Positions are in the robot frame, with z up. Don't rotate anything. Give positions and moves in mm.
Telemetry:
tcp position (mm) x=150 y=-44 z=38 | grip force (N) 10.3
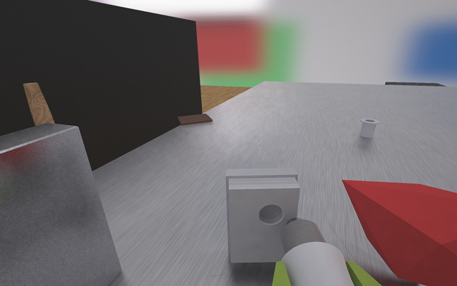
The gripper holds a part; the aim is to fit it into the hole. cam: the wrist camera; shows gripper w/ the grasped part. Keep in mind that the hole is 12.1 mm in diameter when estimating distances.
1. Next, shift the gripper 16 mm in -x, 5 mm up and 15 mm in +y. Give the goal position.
x=134 y=-29 z=43
